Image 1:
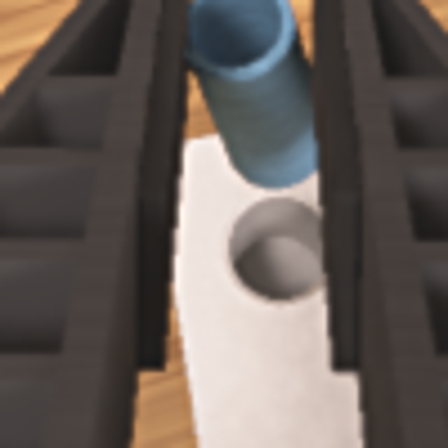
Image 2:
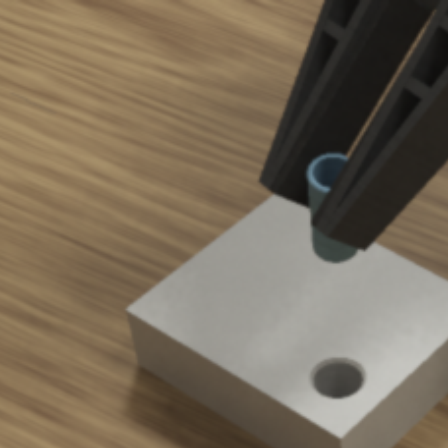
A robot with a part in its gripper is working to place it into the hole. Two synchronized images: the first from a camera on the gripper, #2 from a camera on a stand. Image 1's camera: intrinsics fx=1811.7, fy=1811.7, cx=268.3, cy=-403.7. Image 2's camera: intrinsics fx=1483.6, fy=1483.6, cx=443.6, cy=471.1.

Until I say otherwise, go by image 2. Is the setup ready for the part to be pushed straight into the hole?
Not yet. Tilt the part's tail end 11 degrees away from the camera, pivoting on its lower end. Move the part 1.7 mm left. Then guide it straight in.
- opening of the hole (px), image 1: [279, 245]
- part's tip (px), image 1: [277, 138]
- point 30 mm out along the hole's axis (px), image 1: [285, 147]
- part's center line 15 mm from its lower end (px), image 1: [248, 58]
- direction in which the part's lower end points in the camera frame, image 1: [0.16, 0.65, 0.74]
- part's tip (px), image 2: [335, 243]
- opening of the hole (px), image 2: [337, 377]
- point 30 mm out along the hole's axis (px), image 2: [329, 271]
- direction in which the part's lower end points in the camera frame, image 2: [-0.04, 0.48, 0.88]
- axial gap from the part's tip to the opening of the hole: 36.7 mm
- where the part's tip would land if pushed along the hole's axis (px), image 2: [346, 376]
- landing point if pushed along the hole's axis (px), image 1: [271, 260]
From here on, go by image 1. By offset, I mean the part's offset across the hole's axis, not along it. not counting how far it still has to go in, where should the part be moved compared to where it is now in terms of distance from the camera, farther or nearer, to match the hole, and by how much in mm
farther, 1.5 mm
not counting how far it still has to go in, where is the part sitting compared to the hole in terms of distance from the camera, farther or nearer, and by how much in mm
nearer, 1.5 mm
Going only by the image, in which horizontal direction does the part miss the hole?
Leftward
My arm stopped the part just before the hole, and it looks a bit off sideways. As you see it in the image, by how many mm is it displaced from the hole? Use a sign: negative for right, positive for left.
+0.7 mm
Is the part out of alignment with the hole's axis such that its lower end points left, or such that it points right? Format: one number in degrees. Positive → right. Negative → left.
10
